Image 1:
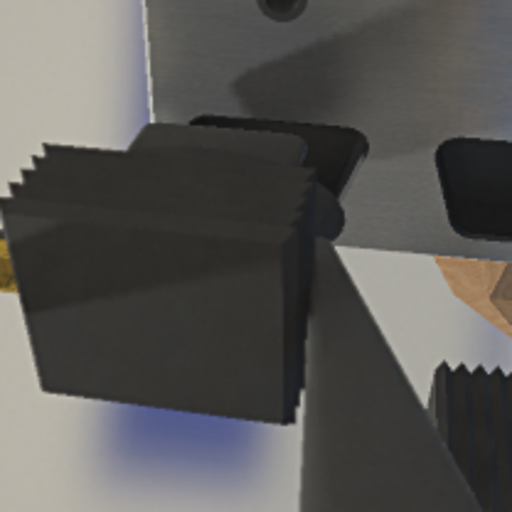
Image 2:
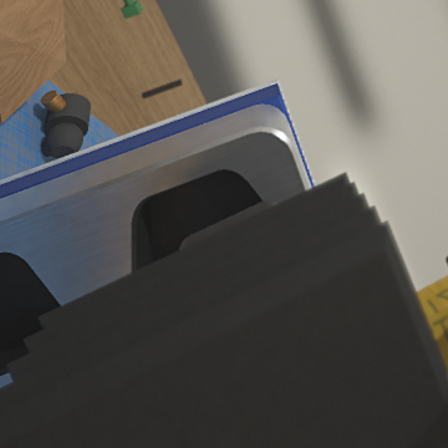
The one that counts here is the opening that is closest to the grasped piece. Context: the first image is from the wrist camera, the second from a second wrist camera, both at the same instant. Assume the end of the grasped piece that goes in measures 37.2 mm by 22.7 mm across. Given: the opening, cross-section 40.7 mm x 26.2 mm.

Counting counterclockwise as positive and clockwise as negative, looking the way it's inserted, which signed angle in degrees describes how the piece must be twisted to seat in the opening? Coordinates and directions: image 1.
-2°
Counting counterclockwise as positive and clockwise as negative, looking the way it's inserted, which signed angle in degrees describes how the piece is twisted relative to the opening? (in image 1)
2°
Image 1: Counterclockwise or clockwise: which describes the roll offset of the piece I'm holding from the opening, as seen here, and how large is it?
Counterclockwise, 2°.
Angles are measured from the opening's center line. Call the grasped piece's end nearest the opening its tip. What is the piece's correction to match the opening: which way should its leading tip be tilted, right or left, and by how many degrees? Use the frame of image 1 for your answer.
Left, 5 degrees
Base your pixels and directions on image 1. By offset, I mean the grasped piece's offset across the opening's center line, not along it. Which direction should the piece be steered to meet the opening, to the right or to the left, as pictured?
It should be steered to the right.
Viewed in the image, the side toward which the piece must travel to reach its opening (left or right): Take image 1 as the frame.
Right
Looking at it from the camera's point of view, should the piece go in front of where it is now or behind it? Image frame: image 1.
behind
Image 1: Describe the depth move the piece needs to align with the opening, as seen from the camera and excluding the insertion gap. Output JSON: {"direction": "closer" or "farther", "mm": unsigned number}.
{"direction": "farther", "mm": 3.1}
